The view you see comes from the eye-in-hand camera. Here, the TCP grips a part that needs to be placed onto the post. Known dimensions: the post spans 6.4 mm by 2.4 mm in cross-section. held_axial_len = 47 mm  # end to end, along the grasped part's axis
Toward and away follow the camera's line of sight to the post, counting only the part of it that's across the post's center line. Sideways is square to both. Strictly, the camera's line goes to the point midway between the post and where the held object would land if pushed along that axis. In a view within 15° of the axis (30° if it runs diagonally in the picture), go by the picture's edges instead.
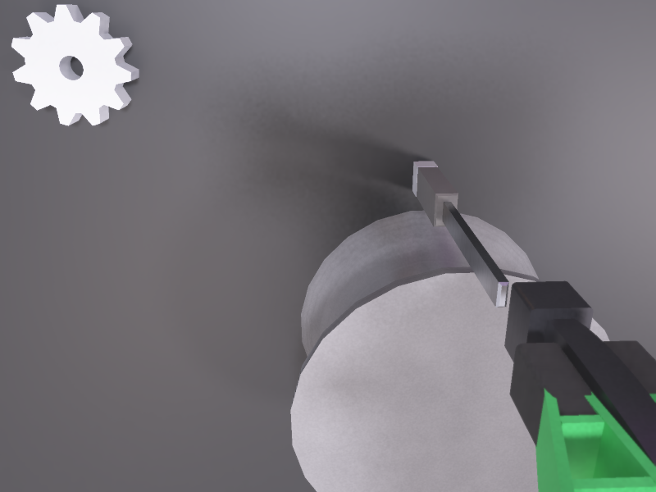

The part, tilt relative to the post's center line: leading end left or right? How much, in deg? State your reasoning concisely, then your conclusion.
Leading end at (535, 314)
10 mm back along its center line: (554, 341)
If it were straight, that would be at (554, 341)
The difference has a component of 0.4 px left
At about 5.43 px/mm, that's 0.4 / 5.43 = 0.1 mm
Its tail end leans asin(0.1 / 10) = 1° that way, so its leading end points right
Answer: right, 1°
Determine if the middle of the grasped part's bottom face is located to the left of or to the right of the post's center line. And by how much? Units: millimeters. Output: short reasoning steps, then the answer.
Leading end at (535, 314), post at (503, 296)
Gap along the axis ≈ 11.6 mm
Pushed straight on, it lands at (516, 289)
Its miss has a component of 14.9 px right
Scale that way ≈ 4.57 px/mm
Offset = 14.9 / 4.57 = 3.3 mm
Answer: right, 3.3 mm
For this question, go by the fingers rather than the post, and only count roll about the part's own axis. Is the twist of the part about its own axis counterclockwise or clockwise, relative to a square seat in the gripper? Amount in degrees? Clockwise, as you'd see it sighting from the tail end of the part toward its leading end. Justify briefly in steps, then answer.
Across its leading end, its midline runs from (507, 315) to (563, 314)
Square in the fingers, that would run from (507, 315) to (563, 314)
So it's rolled about 0°
Answer: 0°
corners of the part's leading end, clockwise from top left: (511, 281), (568, 280), (558, 346), (503, 348)
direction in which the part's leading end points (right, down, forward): [-0.02, -0.39, 0.92]
